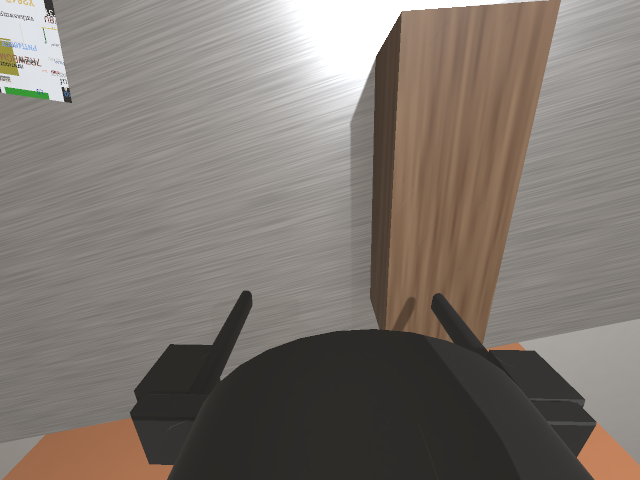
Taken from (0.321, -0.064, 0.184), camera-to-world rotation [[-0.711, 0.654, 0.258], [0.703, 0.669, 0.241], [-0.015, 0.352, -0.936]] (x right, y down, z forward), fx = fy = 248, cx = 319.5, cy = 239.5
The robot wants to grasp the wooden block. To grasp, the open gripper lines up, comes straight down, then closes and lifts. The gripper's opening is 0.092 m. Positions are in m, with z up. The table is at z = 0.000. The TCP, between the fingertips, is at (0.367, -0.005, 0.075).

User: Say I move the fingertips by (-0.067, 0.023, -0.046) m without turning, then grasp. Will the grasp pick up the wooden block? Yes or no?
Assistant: Yes
